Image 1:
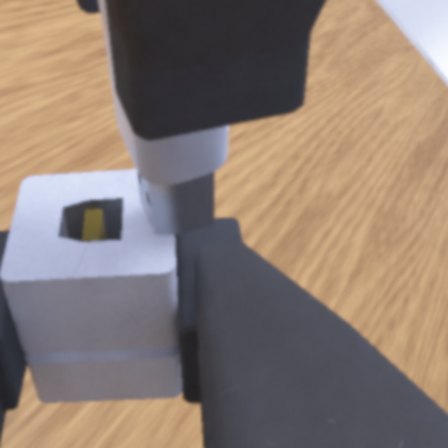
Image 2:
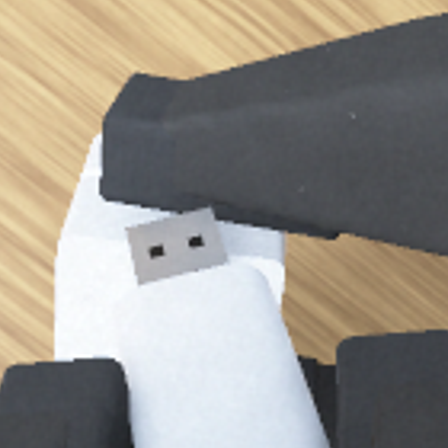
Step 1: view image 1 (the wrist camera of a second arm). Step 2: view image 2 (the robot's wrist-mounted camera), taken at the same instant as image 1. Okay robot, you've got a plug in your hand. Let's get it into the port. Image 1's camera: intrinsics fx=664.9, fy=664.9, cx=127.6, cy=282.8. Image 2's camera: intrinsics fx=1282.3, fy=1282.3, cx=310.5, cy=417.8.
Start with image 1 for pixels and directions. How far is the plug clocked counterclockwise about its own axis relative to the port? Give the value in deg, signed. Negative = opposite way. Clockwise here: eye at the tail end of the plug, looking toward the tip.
17

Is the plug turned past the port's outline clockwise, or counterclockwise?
counterclockwise

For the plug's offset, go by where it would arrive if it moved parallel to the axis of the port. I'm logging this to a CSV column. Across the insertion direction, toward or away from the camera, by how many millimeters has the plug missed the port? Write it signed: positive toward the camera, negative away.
1.3

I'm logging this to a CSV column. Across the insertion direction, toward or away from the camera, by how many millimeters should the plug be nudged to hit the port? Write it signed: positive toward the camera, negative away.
-1.3

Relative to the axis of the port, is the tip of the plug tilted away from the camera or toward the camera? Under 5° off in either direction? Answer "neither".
Away

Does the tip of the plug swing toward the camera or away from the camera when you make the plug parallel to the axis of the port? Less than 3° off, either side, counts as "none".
Toward
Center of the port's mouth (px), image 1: (91, 219)
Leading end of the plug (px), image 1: (175, 210)
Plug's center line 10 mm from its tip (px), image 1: (171, 152)
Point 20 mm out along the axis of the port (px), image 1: (67, 71)
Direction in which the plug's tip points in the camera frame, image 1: [0.10, 0.56, 0.83]
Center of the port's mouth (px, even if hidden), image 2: (165, 340)
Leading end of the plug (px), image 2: (176, 250)
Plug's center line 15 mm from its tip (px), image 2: (200, 339)
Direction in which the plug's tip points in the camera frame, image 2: [-0.22, -0.60, 0.77]
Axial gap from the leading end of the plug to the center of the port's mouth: 1.0 mm
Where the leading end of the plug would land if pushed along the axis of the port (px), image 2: (177, 245)
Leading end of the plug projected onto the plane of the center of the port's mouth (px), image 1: (175, 216)
